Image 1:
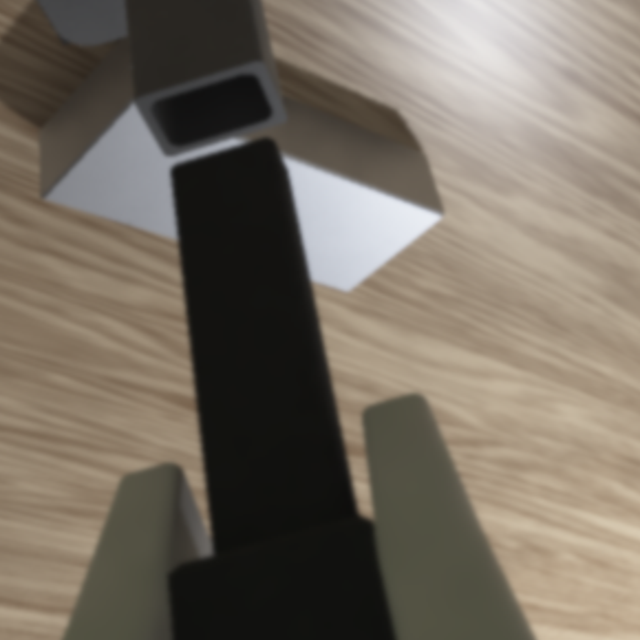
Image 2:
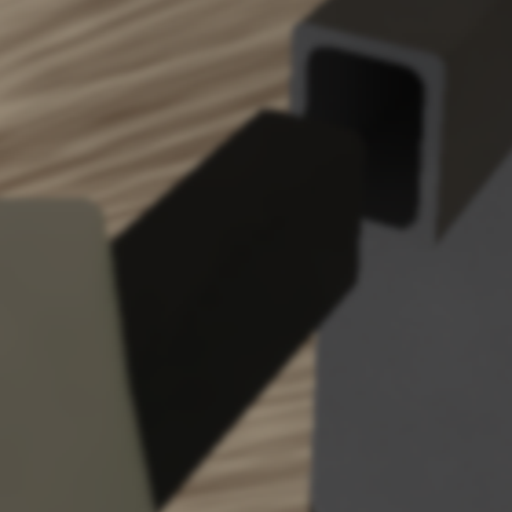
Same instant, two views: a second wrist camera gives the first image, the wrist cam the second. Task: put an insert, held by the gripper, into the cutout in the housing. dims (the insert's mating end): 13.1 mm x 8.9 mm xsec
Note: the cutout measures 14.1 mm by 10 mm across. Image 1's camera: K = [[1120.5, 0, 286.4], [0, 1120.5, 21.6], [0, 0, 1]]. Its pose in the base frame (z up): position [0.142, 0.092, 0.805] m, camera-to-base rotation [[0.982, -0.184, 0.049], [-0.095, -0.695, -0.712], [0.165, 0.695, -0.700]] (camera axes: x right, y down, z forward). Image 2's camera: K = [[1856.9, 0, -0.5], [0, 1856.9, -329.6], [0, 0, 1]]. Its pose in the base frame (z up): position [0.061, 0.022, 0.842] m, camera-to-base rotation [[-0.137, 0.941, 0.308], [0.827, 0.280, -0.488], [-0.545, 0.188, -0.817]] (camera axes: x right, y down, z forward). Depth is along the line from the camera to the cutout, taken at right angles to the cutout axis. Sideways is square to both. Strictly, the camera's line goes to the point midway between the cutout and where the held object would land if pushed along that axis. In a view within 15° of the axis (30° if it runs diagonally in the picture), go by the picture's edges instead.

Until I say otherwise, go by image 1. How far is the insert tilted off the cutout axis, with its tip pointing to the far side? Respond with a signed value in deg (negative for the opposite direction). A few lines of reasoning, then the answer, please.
If it were straight, the insert would be seen about 52° from end-on
It's seen about 52° from end-on
Its rear end leans 52 - 52 = 0°
Answer: 0

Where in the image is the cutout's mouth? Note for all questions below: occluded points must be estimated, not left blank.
(212, 110)

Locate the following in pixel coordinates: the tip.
(230, 170)

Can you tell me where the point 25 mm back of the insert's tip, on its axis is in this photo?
(260, 358)

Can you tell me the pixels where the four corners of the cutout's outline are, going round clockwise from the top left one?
(146, 103), (255, 69), (276, 118), (172, 149)

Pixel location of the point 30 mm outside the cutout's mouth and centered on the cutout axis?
(245, 321)

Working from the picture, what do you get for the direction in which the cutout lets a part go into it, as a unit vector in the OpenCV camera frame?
[-0.17, -0.69, 0.70]

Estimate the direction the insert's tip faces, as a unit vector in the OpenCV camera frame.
[-0.16, -0.70, 0.70]

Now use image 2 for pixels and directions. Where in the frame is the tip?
(307, 196)

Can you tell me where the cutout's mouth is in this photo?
(362, 137)

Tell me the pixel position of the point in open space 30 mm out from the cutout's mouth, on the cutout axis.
(186, 316)

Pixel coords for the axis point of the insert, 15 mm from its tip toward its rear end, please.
(217, 287)

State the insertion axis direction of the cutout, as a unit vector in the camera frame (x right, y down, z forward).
[0.55, -0.19, 0.82]

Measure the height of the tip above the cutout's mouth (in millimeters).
9.5 mm

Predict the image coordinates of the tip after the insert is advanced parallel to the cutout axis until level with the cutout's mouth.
(356, 146)

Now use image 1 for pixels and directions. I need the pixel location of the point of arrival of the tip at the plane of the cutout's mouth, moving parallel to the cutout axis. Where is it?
(220, 110)
